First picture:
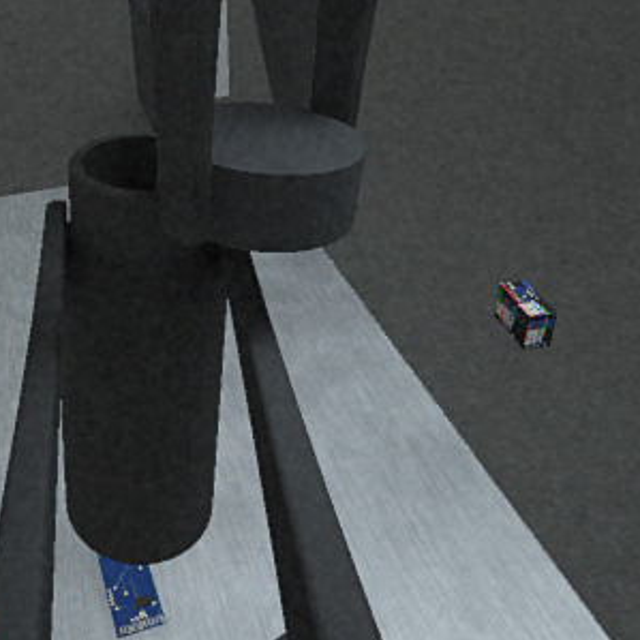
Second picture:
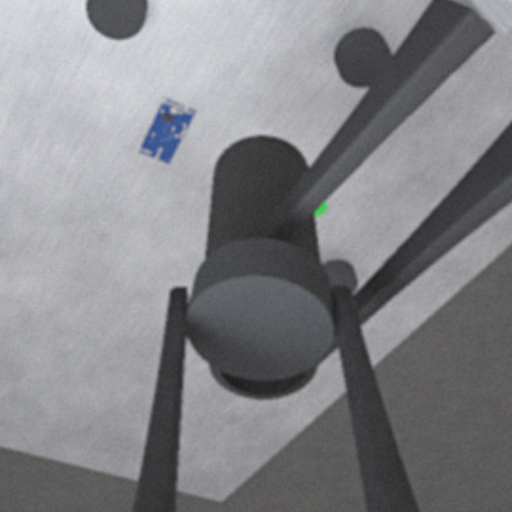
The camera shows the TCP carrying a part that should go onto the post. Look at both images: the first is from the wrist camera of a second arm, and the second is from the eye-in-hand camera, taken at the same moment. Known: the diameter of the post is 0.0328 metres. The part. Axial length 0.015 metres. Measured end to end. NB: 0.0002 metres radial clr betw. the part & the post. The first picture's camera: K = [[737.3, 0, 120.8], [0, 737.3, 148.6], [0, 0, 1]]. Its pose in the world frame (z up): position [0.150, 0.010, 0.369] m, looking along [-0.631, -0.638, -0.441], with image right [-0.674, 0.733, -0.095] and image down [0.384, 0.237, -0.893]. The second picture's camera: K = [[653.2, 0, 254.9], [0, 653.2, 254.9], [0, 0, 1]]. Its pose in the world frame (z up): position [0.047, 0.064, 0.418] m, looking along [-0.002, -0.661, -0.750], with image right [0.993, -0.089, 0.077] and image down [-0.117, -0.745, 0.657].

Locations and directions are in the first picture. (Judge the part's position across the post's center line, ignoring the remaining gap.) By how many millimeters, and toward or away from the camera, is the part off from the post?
20 mm toward the camera.
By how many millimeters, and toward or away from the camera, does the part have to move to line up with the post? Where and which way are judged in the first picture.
20 mm away from the camera.
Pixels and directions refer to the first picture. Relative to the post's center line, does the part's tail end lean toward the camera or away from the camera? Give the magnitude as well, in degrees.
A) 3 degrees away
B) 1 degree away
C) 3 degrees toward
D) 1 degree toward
A
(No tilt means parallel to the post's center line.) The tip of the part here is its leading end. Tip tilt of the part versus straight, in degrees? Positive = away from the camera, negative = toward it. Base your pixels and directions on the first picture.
-3°
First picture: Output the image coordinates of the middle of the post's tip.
(142, 161)
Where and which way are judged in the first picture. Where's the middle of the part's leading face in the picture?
(254, 204)
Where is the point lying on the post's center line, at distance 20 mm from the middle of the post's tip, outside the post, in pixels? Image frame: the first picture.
(142, 75)
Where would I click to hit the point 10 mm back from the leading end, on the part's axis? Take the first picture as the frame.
(260, 156)
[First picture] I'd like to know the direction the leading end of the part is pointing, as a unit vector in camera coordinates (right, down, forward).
[-0.03, 0.93, 0.38]
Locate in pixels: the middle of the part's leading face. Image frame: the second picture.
(262, 292)
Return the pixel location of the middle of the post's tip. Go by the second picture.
(263, 365)
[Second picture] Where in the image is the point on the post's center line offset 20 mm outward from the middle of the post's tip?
(264, 421)
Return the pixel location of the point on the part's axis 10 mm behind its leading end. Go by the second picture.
(260, 318)
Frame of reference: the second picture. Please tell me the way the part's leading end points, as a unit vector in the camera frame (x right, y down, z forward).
[0.06, -0.63, 0.77]
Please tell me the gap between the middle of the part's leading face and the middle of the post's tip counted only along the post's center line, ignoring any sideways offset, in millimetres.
2 mm
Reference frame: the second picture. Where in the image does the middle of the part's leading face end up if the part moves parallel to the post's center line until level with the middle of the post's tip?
(262, 288)
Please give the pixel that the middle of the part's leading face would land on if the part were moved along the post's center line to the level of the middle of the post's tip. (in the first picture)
(254, 212)
